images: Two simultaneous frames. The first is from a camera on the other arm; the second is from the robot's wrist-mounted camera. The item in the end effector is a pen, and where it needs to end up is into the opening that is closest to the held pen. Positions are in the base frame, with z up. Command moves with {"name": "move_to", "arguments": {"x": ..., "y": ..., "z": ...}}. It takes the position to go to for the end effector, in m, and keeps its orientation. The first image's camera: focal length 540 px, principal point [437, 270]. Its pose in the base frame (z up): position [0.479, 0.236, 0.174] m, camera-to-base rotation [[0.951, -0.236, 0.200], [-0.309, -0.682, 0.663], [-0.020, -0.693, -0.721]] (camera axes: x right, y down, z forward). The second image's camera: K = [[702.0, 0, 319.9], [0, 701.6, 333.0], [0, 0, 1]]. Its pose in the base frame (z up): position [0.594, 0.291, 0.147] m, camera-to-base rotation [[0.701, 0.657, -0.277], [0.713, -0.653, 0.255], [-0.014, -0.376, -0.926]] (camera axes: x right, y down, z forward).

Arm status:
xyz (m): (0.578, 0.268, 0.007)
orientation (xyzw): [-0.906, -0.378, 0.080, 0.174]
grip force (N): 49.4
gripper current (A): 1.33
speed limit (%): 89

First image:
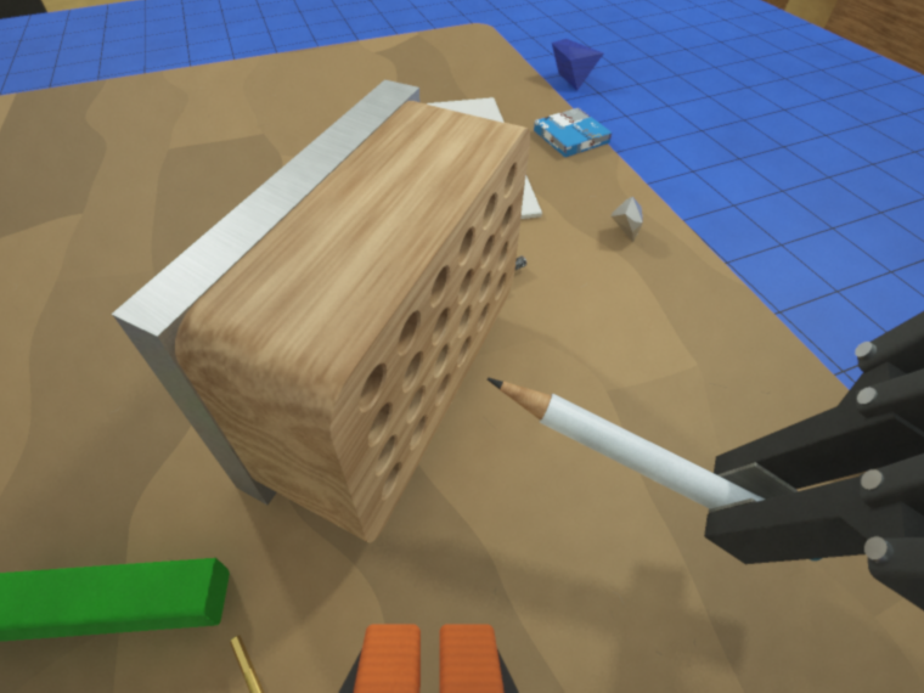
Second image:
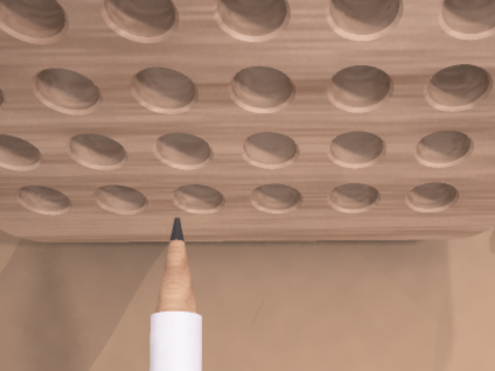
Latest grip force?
49.4 N
